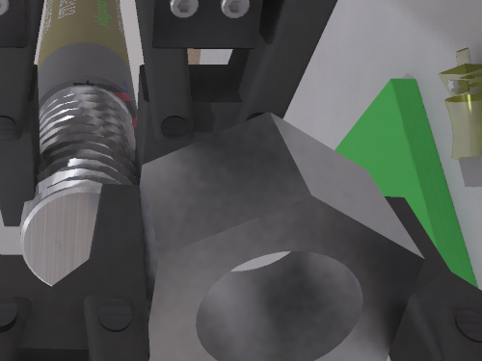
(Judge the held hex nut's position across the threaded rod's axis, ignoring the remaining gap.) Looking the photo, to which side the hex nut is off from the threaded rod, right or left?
Right

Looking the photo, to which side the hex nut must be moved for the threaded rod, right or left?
Left

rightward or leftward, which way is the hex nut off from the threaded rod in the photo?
rightward

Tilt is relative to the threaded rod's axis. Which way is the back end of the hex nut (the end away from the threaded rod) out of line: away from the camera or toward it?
Away from the camera

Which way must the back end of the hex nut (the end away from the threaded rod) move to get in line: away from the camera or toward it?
Toward it

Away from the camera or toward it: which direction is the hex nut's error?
Toward the camera.
